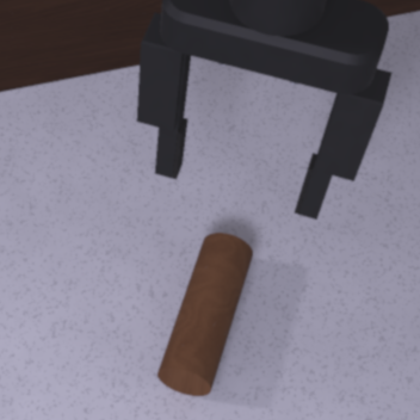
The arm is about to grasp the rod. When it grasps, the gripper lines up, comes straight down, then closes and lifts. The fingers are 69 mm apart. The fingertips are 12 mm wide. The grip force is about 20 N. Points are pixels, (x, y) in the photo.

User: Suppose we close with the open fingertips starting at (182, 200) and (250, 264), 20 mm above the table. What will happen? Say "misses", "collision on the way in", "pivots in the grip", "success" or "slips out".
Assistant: collision on the way in
